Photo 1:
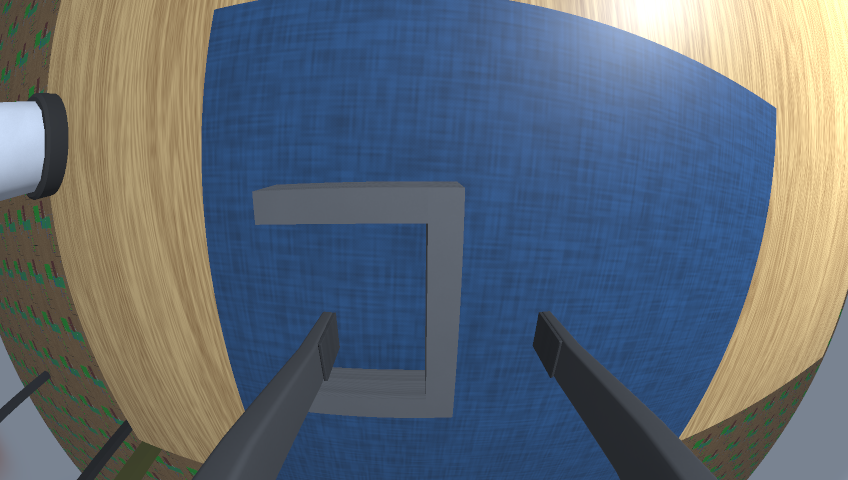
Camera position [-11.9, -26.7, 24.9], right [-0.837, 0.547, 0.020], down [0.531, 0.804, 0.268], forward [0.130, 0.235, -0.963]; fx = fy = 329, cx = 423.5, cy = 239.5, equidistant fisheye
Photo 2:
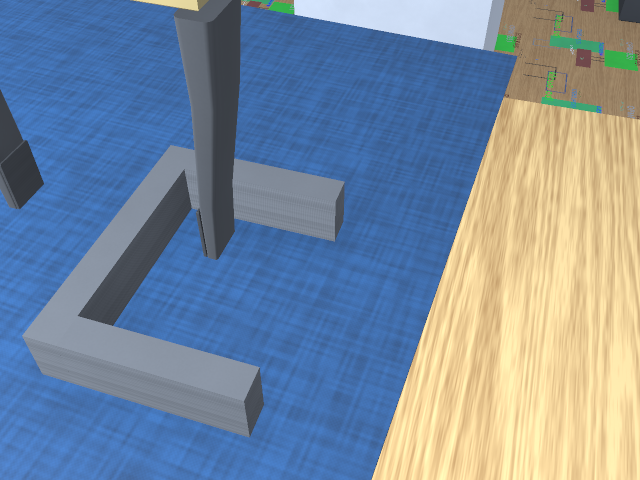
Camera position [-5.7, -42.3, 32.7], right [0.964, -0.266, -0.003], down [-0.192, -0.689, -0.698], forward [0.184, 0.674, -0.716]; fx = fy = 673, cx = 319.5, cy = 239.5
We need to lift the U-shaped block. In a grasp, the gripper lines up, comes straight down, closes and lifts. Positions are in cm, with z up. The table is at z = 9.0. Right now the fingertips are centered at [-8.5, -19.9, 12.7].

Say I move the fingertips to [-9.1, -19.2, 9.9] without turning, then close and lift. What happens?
It's held firmly, and lifts cleanly.

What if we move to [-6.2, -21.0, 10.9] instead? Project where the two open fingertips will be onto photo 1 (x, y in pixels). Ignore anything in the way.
[298, 316] and [474, 320]

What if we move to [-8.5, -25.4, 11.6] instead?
[269, 222] and [471, 223]

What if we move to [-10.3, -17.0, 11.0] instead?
[409, 339] and [573, 333]
